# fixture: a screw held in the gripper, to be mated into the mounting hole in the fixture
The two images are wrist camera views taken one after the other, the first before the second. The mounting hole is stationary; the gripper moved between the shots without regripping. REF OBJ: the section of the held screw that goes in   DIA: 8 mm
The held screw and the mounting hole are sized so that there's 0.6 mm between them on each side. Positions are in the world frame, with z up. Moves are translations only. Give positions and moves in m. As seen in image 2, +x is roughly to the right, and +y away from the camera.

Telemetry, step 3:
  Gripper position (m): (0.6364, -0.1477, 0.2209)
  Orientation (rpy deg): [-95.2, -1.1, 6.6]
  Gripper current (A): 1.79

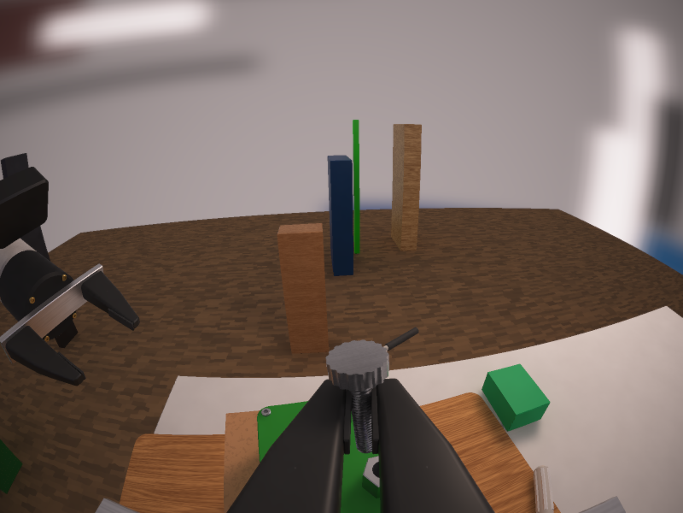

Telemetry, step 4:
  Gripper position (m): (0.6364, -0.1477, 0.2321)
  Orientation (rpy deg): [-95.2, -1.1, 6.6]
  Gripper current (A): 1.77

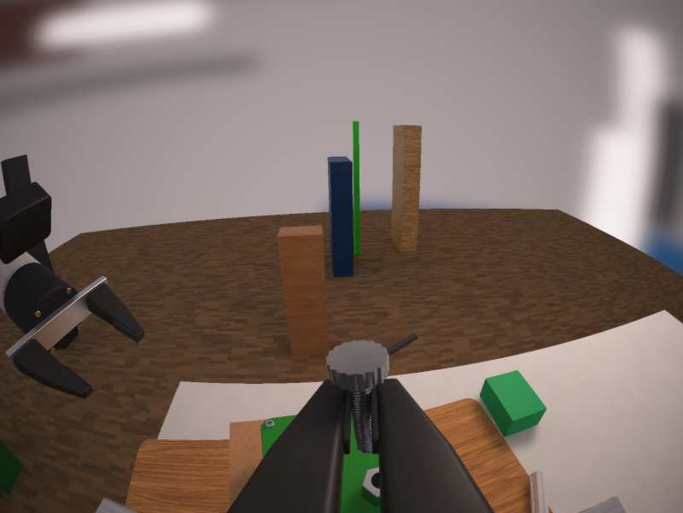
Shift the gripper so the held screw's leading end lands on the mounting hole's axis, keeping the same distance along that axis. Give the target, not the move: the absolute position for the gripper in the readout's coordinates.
(0.6440, -0.1470, 0.2321)
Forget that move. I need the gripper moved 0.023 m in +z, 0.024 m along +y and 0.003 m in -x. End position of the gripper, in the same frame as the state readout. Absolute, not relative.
(0.6334, -0.1237, 0.2551)
